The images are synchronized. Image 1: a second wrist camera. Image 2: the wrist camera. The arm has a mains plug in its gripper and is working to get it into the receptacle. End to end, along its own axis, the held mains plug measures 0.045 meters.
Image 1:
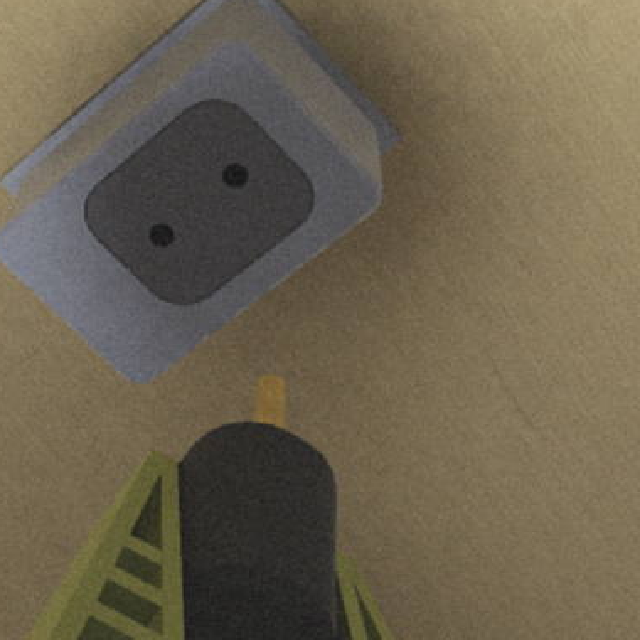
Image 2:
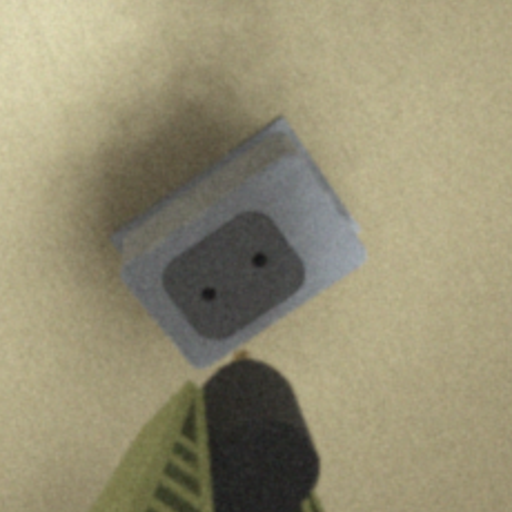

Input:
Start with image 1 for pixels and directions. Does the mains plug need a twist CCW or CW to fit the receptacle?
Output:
It needs a 15° twist CW.
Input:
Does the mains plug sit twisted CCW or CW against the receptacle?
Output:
It sits twisted 15° CCW.
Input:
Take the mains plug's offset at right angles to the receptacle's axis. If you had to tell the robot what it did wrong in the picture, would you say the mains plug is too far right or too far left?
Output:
I'd say it's too far right.
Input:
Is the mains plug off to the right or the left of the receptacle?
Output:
It's off to the right.
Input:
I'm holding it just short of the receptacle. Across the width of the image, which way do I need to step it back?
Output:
To the left.
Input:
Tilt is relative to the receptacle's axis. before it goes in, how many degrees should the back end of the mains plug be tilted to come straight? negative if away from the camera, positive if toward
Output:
+3°
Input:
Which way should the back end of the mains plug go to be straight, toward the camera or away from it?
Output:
Toward the camera, by 3°.
